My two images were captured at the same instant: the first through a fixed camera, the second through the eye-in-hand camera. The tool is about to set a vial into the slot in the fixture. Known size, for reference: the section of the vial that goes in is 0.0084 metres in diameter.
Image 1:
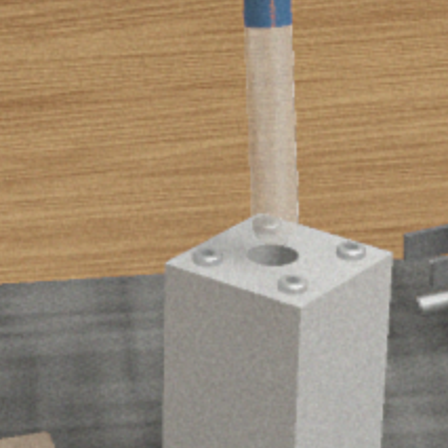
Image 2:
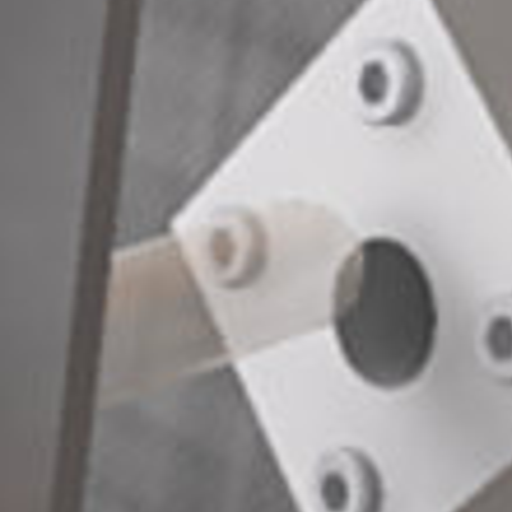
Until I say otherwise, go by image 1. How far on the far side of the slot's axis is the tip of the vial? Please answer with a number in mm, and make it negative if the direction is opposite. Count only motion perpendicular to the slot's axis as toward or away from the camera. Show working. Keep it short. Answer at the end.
Image 1: leading end at (276, 245), slot at (272, 255)
Image 2: leading end at (344, 248), slot at (383, 313)
Let g be the gap along the axis, d the offset away from image 1's camera, and s the offset to the right in image 1
s ≈ 0.6 mm
In image 1 it looks 1.7 mm out along the axis: 0.91 g + 0.41 d = 1.7
In image 2 it looks -4.2 mm across the axis (down is positive): 0.89 d - 0.46 s = -4.2
Solving: g = 3.9 mm, d = -4.4 mm
Answer: -4.4
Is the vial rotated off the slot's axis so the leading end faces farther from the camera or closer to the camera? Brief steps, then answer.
If it were straight, the vial would be seen about 66° from end-on
It's seen about 77° from end-on
Its rear end leans 77 - 66 = 11° farther from the camera, so its leading end points closer to the camera
Answer: Closer
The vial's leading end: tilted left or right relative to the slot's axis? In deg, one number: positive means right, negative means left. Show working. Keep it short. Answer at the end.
Leading end at (276, 245)
30 mm back along its center line: (269, 78)
If it were straight, that would be at (282, 86)
The difference has a component of 12.5 px left
At about 5.73 px/mm, that's 12.5 / 5.73 = 2.2 mm
Its rear end leans asin(2.2 / 30) = 4° that way, so its leading end points right
Answer: 4
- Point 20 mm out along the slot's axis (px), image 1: (276, 151)
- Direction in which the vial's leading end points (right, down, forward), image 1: [0.05, 0.96, 0.28]
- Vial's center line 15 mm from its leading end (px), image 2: (151, 315)
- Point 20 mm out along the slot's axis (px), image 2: (121, 337)
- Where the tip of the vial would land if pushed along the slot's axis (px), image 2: (393, 244)
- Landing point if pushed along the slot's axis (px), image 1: (275, 265)
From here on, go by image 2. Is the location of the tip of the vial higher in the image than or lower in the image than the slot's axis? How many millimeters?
Higher, 4.3 mm
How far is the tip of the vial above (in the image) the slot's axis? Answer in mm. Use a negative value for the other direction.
4.3
